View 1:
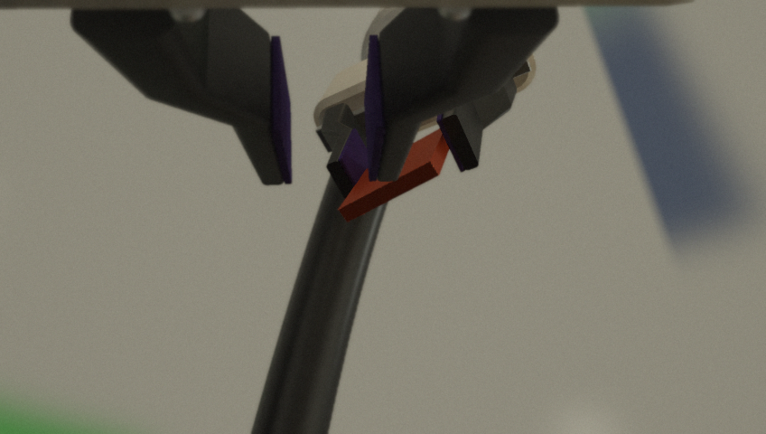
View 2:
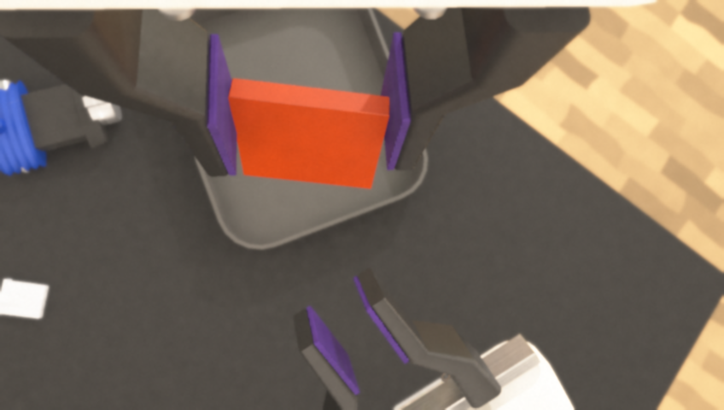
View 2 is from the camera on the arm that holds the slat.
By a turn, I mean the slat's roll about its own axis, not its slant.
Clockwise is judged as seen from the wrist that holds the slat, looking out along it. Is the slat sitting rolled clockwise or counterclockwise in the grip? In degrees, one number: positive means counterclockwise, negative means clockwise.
-8
